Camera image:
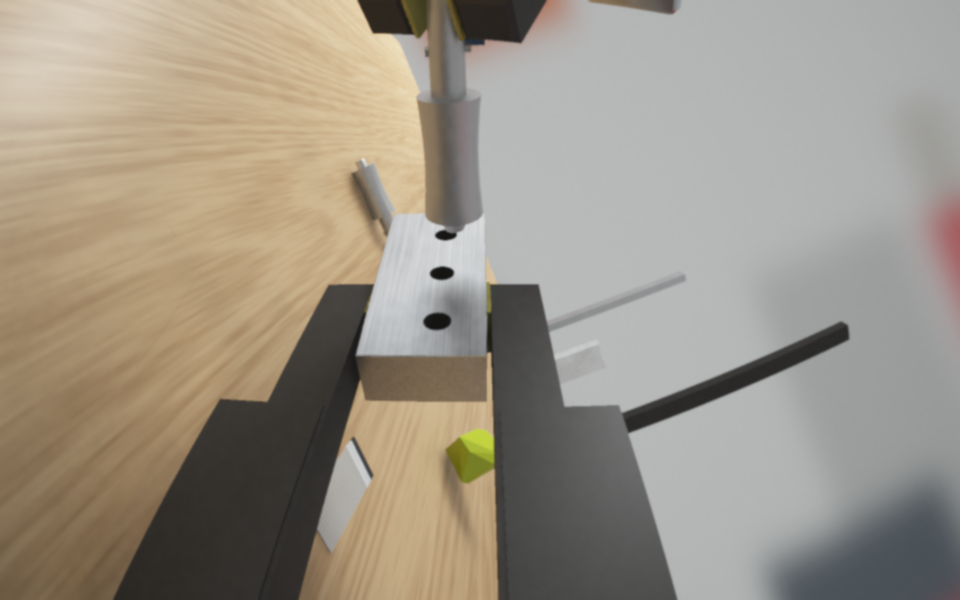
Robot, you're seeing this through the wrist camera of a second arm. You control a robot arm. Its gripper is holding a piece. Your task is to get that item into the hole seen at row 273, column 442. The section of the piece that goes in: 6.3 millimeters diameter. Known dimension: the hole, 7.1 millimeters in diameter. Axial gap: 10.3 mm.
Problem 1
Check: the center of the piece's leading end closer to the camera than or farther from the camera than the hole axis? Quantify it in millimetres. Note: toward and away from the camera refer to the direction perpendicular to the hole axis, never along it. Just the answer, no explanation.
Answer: 7 mm farther

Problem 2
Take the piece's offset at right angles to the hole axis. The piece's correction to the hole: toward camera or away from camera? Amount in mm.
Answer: Toward camera, 7 mm.

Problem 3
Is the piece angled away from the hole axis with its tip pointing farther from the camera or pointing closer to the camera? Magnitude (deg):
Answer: 1 deg closer

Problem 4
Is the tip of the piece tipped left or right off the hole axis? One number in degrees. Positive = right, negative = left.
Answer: 1

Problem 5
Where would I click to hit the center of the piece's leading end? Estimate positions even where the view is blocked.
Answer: [454, 228]

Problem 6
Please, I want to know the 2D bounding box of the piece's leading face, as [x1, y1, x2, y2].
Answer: [445, 223, 464, 232]

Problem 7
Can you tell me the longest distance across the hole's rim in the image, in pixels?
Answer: 25

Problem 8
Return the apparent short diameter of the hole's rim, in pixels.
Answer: 14

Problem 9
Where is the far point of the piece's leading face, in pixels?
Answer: [454, 223]

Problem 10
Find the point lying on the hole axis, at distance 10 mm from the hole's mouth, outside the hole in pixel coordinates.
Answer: [440, 242]

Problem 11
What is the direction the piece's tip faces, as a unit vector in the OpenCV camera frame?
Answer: [0.02, 0.80, 0.60]

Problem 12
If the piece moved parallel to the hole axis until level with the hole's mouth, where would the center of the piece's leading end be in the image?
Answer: [455, 258]
